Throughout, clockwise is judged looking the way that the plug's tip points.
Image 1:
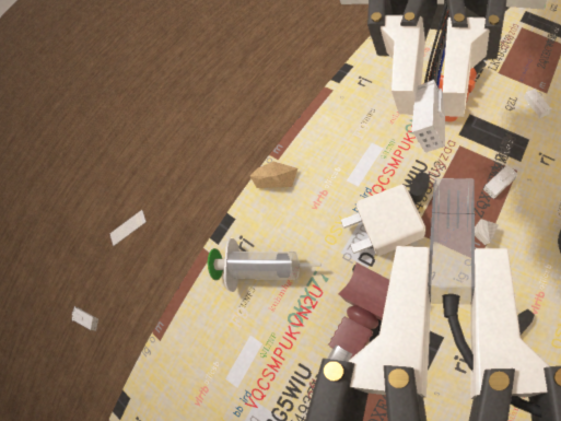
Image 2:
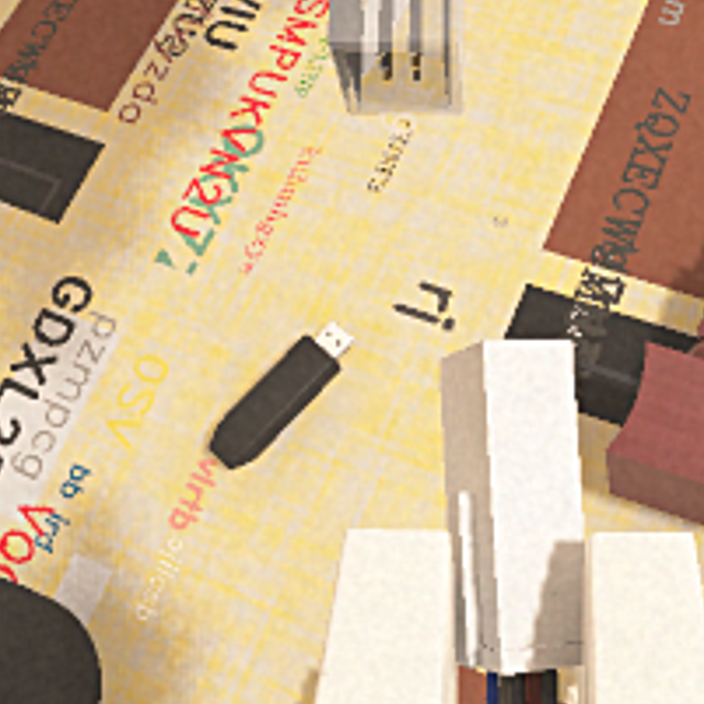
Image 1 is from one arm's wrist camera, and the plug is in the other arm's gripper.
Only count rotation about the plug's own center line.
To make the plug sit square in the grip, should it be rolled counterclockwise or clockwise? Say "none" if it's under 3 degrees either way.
counterclockwise
